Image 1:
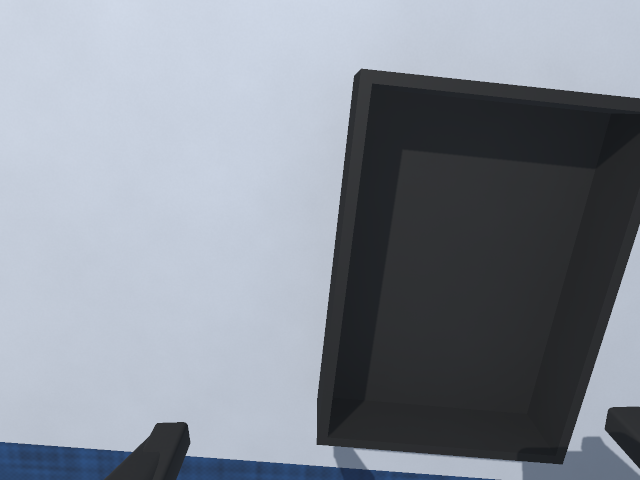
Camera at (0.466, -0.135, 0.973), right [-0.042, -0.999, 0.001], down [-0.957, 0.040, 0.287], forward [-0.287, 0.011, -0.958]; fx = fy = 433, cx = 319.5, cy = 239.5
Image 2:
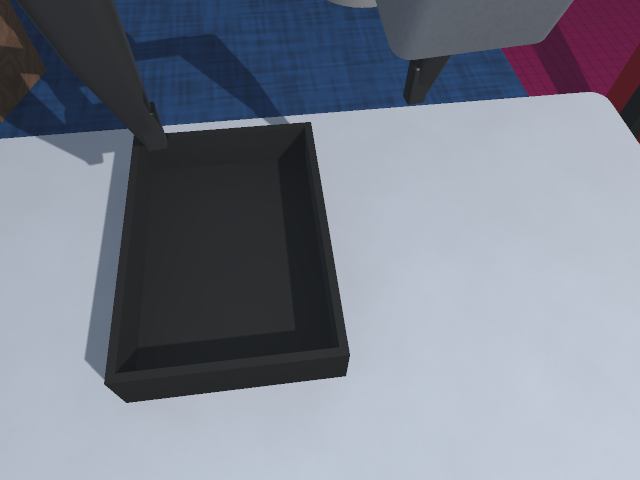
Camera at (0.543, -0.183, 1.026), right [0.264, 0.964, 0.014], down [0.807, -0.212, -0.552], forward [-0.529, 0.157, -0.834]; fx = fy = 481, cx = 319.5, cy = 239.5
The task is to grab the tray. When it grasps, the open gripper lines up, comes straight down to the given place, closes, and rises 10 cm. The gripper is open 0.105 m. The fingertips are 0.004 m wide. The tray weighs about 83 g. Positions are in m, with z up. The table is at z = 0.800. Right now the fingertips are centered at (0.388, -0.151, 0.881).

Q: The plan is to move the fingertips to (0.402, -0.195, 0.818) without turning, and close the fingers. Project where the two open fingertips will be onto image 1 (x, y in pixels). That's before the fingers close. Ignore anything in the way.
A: (345, 281) and (620, 270)

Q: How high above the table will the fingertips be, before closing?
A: 0.018 m

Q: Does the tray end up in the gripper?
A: No
